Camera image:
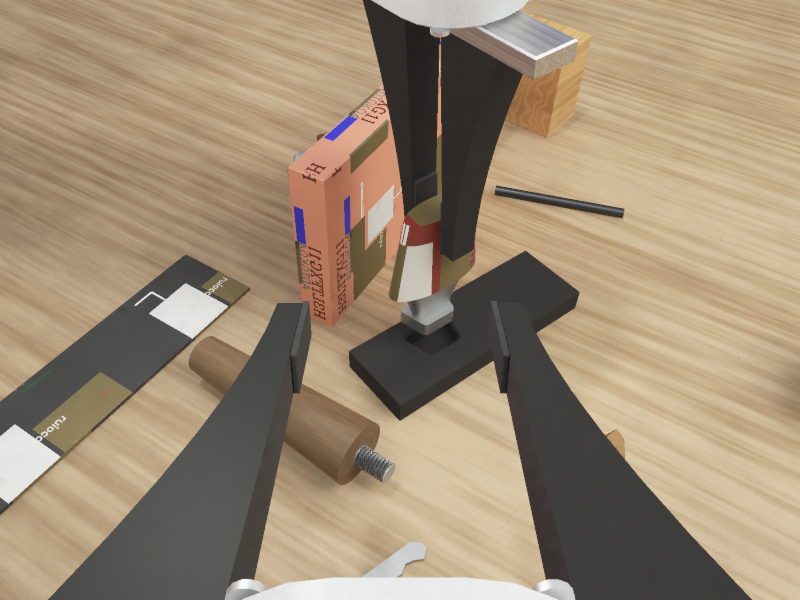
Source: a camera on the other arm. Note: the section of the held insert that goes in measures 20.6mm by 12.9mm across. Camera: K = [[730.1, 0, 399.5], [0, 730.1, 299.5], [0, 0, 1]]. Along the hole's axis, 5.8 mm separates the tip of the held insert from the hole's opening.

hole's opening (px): [435, 335]
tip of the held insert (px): [428, 325]
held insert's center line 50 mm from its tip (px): [437, 232]
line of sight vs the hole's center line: 41°
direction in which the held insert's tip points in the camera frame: [-0.03, 0.68, 0.74]
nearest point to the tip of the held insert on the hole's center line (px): [436, 326]
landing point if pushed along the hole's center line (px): [427, 334]
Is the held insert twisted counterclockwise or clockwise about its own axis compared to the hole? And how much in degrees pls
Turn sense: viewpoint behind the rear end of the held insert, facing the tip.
clockwise, 1°
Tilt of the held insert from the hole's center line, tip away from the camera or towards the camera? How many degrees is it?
away, 1°
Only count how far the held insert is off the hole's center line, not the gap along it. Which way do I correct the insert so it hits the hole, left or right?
right
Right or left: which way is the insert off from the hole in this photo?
It's off to the left.
